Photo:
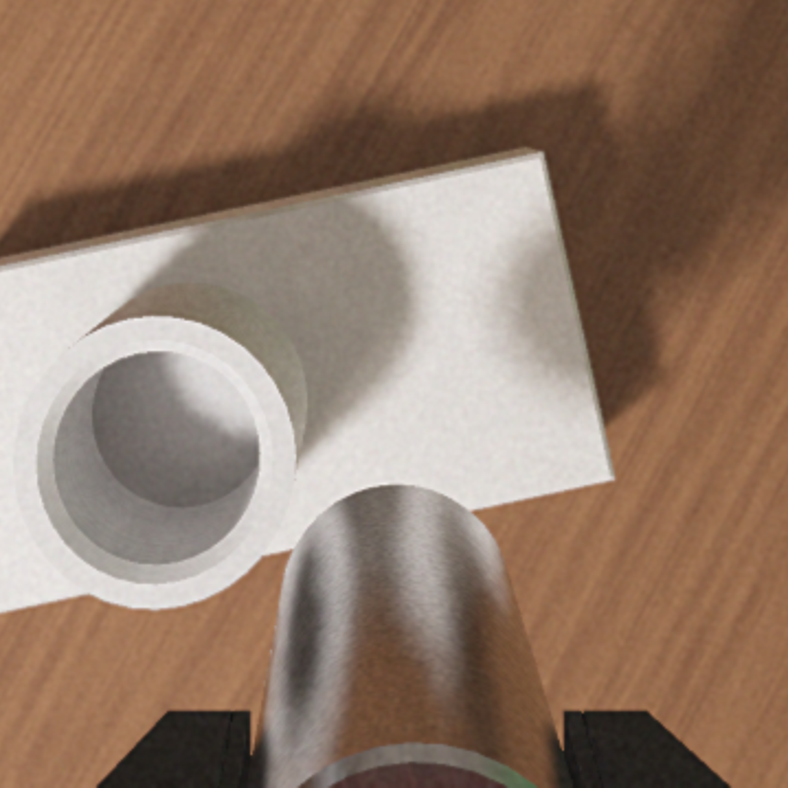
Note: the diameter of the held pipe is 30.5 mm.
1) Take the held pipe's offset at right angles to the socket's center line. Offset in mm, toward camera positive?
-3.7 mm
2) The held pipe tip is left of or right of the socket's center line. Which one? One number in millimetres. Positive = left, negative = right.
-37.4
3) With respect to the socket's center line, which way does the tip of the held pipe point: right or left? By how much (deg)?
0 degrees
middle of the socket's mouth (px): (154, 461)
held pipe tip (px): (396, 604)
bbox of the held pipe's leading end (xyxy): [280, 484, 512, 726]
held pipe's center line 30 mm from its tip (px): (404, 729)
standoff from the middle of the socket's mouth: 19.8 mm
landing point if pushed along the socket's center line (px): (393, 546)
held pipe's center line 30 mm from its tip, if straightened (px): (404, 729)
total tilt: 0 degrees
